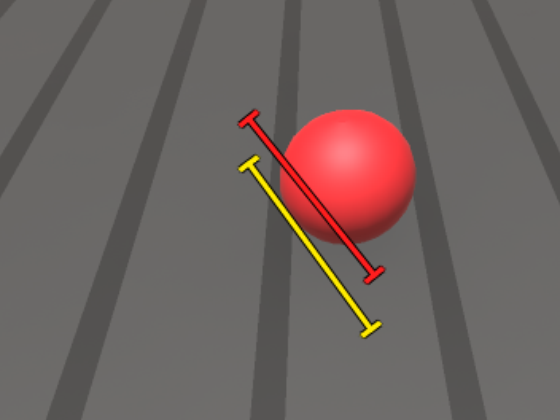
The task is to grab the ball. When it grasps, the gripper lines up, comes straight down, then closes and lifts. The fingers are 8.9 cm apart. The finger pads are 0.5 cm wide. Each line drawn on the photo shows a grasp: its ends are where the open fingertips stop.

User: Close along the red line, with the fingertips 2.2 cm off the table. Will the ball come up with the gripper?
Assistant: No.
